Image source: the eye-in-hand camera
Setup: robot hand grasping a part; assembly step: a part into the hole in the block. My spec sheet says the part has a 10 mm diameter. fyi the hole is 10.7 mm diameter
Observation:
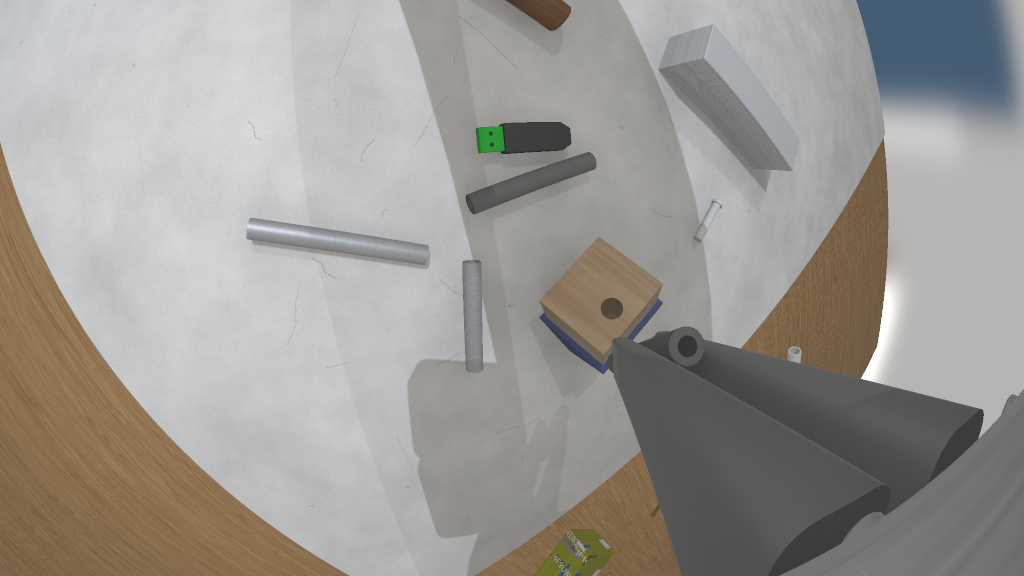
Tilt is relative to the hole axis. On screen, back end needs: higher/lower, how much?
Higher, 8°

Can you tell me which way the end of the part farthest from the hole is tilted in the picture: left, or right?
Right

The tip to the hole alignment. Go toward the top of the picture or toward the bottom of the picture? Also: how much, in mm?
27.7 mm up

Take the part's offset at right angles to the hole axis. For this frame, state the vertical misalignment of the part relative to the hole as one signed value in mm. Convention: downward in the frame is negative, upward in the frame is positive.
-27.7 mm

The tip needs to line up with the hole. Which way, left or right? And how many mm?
0.5 mm left

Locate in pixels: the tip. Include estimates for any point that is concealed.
(618, 362)

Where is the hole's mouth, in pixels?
(611, 308)

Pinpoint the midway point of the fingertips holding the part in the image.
(640, 353)

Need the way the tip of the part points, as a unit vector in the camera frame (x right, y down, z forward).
[0.01, 0.24, 0.97]

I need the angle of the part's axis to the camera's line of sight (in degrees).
14

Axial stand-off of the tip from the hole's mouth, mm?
11.5 mm

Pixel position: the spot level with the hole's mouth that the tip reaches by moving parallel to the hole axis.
(617, 367)

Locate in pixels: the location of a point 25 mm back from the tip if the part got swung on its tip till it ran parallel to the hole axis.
(621, 349)
